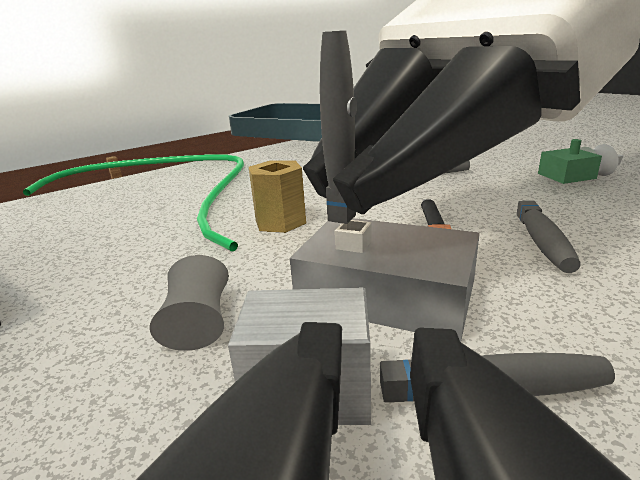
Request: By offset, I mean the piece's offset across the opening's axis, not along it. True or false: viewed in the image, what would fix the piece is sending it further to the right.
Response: True
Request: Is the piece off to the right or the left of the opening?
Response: It's off to the left.
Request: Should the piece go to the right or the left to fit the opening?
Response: It should go to the right.
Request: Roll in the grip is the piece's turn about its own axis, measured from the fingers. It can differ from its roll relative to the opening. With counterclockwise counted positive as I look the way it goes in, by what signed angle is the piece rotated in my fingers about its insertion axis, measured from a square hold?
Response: 29°
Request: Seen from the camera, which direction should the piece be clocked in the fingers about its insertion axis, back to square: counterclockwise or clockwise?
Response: clockwise
